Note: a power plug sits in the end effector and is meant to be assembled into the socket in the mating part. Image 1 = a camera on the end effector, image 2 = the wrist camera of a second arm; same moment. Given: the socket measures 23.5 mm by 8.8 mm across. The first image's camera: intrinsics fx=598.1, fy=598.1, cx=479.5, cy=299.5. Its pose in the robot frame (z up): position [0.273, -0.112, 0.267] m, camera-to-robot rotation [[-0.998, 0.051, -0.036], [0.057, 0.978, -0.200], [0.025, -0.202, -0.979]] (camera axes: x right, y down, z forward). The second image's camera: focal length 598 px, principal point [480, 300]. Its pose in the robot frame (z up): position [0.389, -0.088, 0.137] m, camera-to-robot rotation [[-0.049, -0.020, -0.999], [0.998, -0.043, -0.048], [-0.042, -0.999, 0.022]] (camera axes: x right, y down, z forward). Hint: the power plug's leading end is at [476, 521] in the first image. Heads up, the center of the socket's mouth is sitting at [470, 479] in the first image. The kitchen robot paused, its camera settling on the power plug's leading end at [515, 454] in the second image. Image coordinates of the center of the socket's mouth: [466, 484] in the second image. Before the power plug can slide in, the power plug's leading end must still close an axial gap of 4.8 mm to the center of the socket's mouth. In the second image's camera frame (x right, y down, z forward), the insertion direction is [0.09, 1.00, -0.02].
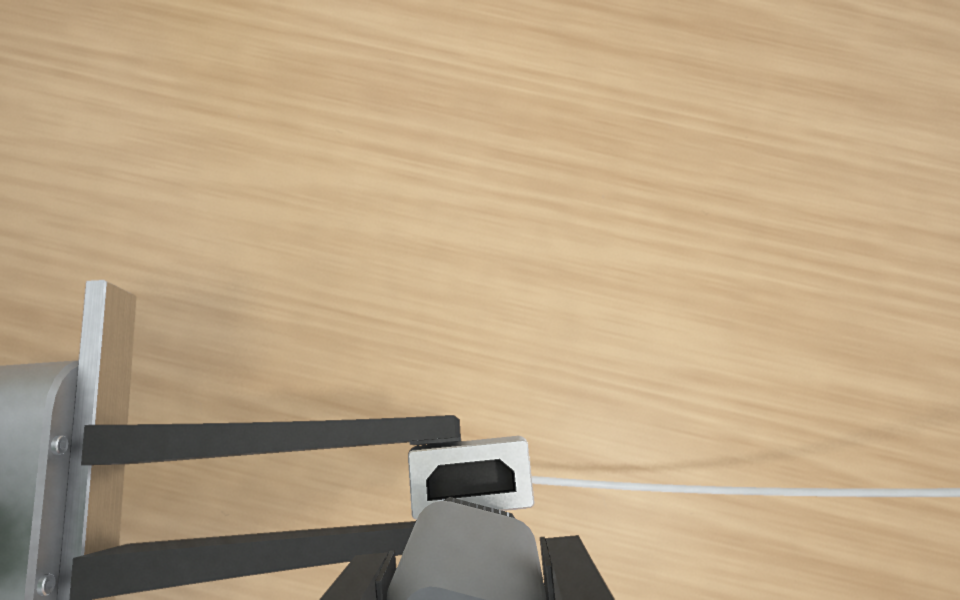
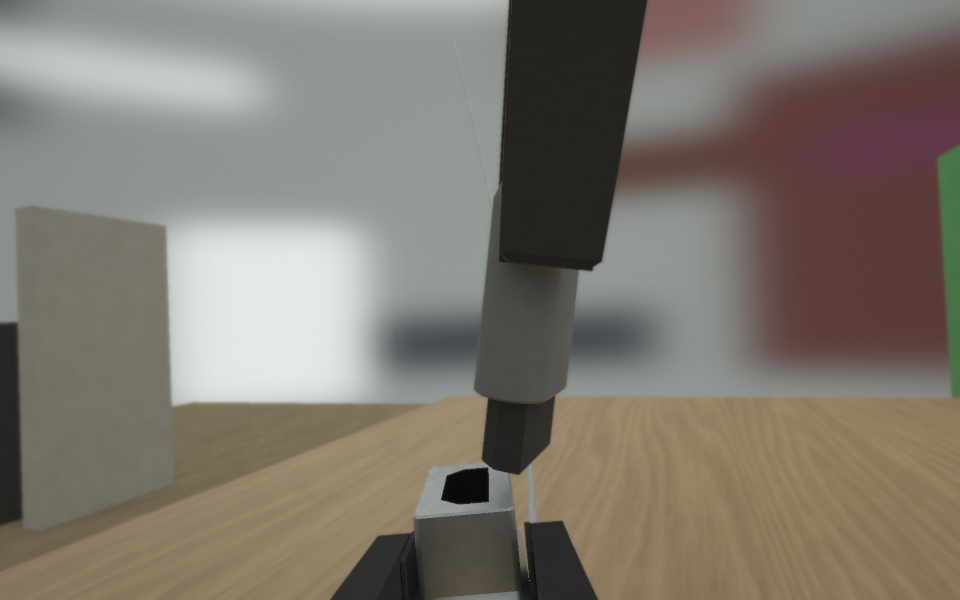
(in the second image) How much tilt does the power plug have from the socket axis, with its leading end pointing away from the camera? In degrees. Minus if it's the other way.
4
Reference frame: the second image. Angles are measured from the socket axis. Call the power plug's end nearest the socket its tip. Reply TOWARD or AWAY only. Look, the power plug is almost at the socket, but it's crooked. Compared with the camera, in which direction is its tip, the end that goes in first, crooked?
AWAY
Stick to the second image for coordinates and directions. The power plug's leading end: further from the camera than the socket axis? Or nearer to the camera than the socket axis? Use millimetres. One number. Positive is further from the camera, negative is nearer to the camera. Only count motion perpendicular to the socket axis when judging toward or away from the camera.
0.5
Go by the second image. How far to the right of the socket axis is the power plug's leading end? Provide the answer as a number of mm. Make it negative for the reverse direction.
10.1
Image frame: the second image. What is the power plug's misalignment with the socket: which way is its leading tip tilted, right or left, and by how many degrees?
Left, 11 degrees
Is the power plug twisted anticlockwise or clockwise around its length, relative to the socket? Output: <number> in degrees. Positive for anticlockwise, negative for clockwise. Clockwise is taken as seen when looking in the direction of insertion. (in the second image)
-20
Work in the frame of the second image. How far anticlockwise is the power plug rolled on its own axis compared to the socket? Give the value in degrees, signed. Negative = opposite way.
-20
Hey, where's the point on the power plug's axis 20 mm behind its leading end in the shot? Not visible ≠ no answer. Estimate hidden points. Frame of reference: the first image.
[474, 550]
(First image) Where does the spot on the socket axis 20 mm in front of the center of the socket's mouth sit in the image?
[470, 482]
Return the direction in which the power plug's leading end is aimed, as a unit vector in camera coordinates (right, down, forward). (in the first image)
[0.03, 0.05, 1.00]
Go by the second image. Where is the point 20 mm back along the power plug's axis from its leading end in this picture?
[526, 353]
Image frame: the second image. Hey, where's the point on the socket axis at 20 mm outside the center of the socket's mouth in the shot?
[457, 382]
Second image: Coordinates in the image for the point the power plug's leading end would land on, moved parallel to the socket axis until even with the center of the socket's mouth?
[517, 479]
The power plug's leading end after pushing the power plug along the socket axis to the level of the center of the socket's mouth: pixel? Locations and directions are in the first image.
[476, 519]
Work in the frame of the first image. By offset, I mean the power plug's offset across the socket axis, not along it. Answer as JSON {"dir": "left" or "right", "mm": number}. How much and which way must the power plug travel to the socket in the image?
{"dir": "left", "mm": 1.6}
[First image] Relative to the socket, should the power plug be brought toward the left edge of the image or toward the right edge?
It should be brought toward the left edge.
